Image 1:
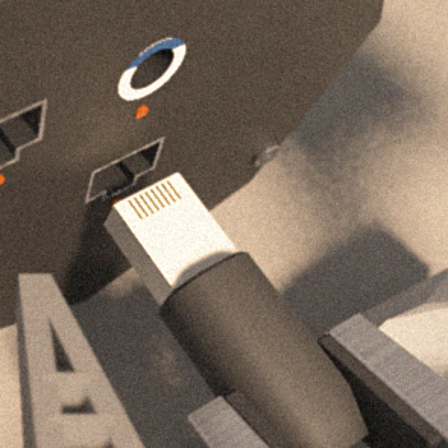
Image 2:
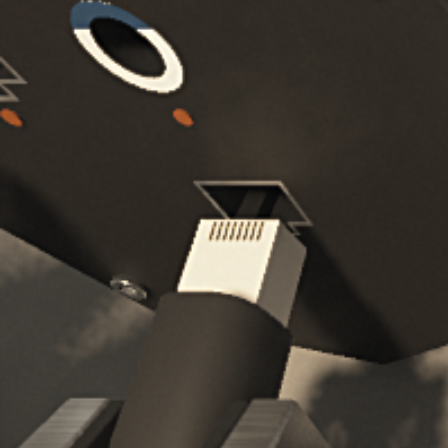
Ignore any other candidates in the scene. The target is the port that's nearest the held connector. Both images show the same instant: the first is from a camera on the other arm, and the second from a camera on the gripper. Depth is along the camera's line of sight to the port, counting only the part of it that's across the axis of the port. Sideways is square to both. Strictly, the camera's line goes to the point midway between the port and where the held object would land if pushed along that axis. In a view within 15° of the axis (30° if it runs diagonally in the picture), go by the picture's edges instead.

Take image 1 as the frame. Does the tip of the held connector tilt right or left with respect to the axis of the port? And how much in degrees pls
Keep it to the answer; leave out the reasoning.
4° right
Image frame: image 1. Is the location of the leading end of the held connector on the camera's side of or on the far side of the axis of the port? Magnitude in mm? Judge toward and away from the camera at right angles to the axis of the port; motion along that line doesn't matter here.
1.9 mm to the far side
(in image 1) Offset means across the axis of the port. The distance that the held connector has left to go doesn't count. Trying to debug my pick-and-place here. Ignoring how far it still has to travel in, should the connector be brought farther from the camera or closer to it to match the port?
Closer
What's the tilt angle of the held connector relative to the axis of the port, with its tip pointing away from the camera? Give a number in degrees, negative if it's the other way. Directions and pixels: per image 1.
-7
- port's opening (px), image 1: (124,170)
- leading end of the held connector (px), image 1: (139,197)
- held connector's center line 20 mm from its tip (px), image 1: (221,310)
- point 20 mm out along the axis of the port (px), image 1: (210,272)
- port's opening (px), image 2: (255,203)
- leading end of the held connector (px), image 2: (256,233)
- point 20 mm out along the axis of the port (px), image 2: (206,303)
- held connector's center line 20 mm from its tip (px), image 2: (222,348)
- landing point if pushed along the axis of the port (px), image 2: (265,214)
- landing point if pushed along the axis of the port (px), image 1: (123,177)
